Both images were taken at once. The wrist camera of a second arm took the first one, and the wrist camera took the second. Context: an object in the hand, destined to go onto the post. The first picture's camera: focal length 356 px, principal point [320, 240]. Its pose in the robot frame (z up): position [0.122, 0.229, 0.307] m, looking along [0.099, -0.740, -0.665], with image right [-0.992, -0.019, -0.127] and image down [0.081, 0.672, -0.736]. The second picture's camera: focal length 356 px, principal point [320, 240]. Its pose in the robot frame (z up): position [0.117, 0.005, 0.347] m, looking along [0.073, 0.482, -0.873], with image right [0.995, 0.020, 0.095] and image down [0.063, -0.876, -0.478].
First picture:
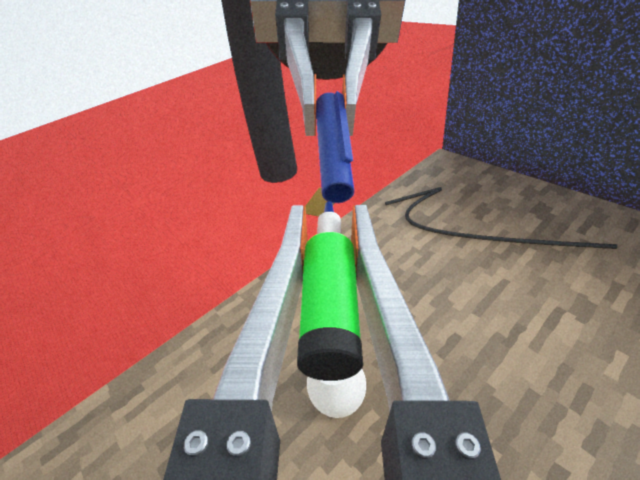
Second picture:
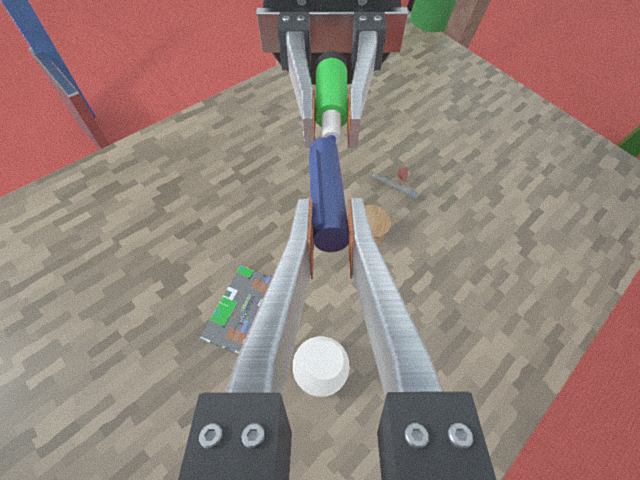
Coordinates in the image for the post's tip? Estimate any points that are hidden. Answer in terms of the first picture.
[329, 204]
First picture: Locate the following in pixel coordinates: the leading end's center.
[338, 193]
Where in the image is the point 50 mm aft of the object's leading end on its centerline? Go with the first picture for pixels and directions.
[329, 111]
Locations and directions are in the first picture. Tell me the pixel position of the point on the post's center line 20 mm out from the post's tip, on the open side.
[328, 174]
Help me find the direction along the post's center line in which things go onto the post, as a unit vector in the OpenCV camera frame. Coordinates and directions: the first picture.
[-0.01, 0.70, -0.72]
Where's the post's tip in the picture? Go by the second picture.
[331, 153]
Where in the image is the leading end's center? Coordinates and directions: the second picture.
[323, 149]
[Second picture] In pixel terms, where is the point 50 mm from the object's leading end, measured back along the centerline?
[330, 230]
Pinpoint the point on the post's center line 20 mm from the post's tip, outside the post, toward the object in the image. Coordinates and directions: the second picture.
[331, 188]
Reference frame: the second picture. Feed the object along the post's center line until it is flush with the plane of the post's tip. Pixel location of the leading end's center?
[323, 147]
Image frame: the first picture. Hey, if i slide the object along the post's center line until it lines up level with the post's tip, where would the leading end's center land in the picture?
[338, 195]
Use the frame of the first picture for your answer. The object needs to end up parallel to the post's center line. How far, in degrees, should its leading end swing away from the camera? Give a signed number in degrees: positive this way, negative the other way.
-12
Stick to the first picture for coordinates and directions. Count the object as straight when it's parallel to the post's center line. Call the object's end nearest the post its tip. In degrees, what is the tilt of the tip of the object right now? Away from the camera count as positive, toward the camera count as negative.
+12°
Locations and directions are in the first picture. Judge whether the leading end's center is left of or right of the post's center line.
right
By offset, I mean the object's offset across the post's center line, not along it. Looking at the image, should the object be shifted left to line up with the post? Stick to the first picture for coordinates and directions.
Yes
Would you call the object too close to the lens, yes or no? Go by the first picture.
Yes
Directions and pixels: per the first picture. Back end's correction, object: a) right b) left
a
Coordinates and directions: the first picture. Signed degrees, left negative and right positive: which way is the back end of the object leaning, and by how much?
-3°
